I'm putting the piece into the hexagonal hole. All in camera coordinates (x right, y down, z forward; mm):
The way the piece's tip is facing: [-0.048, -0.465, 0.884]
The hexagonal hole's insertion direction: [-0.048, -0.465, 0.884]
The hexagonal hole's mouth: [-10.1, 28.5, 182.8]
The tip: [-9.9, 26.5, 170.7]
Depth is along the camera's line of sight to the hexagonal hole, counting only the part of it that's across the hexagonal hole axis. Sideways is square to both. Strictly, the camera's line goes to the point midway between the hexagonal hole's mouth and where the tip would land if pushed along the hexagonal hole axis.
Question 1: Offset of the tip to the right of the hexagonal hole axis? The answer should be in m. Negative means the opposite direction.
-0.0005
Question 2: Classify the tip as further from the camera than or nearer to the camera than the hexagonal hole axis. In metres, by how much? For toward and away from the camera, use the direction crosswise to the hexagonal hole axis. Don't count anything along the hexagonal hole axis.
nearer, 0.0073 m
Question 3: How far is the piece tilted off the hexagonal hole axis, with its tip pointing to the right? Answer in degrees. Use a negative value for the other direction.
0
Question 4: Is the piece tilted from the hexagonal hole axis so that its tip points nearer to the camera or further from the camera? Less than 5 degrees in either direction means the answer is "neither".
neither
